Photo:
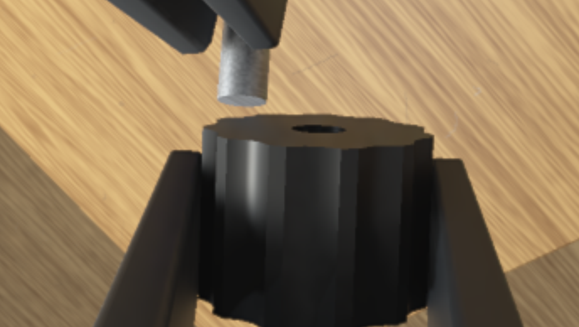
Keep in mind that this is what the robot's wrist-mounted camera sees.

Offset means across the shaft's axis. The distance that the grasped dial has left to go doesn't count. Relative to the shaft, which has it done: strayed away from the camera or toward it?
toward

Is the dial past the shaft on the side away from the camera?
No

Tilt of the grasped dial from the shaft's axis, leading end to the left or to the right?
Left

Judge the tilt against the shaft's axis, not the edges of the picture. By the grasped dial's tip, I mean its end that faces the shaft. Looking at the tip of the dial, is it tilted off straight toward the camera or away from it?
Toward

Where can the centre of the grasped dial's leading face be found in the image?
(318, 129)

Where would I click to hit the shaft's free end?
(242, 101)

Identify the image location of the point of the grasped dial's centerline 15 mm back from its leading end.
(314, 237)

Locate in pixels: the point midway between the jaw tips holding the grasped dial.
(315, 193)

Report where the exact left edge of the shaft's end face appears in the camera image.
(217, 99)

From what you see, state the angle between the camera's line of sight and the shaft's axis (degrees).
77

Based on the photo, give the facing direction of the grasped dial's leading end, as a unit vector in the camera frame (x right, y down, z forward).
[0.04, -1.00, -0.08]

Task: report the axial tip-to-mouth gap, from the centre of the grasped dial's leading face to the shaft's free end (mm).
5.8

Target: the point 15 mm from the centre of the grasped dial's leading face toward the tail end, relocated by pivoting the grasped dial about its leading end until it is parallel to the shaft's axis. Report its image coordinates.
(312, 240)

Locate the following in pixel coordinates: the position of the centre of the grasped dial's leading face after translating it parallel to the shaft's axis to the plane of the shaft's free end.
(320, 87)

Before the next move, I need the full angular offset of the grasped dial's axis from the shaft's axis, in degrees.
20
